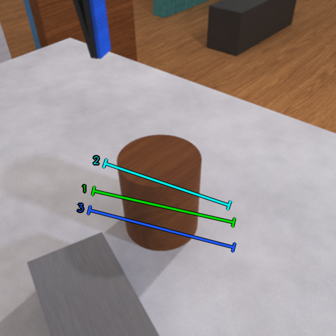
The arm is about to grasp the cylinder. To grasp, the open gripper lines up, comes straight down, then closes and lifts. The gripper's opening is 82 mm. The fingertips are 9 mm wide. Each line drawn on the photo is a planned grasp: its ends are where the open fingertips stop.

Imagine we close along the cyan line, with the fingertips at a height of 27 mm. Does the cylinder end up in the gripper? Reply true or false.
true
